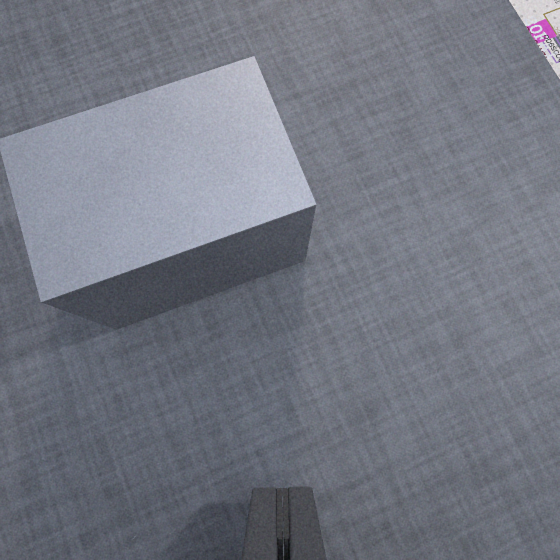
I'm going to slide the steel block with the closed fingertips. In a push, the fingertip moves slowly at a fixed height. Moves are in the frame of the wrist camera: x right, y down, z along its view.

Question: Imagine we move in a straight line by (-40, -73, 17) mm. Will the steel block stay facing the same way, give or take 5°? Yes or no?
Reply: No
